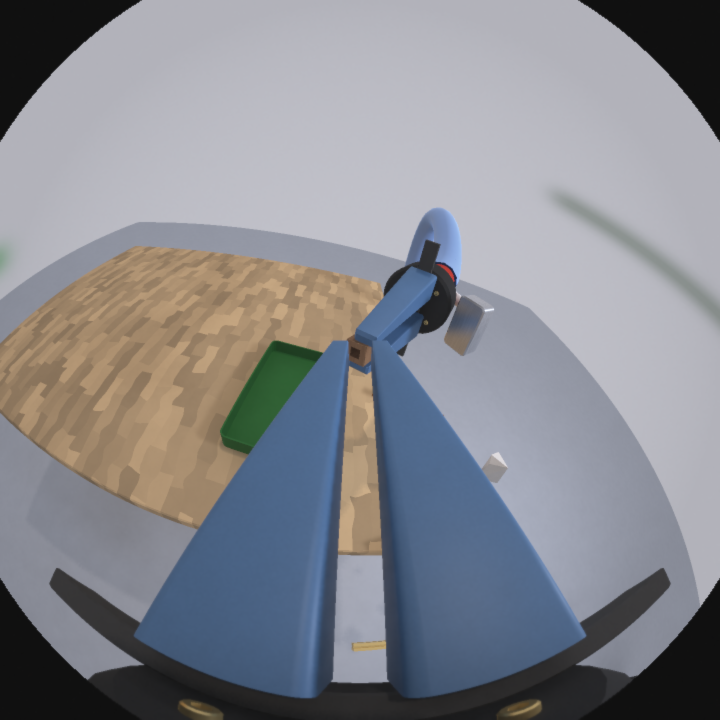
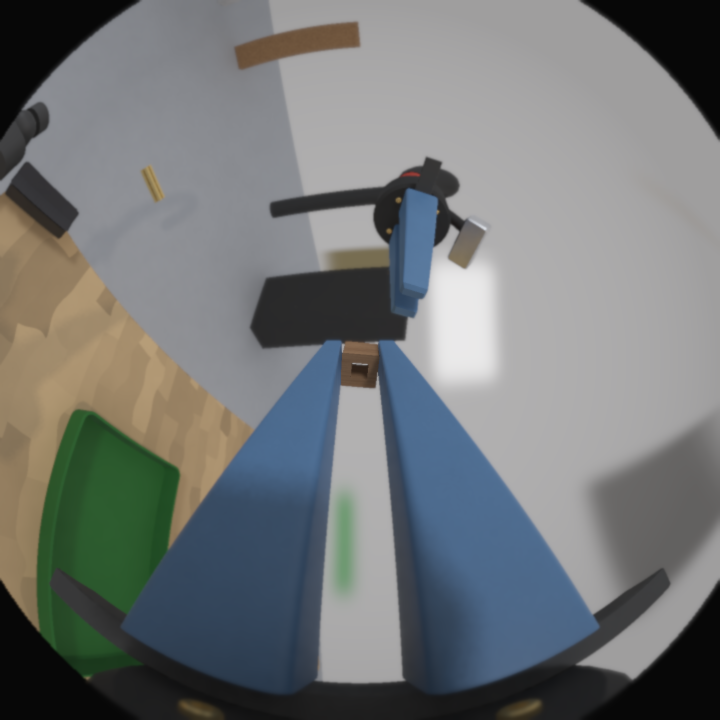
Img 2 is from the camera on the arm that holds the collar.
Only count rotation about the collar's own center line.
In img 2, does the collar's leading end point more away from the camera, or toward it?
away
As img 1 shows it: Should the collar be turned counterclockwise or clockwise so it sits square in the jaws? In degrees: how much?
clockwise, 4.5 degrees
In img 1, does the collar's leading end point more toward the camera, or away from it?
toward
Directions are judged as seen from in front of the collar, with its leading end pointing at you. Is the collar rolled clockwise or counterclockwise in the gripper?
counterclockwise
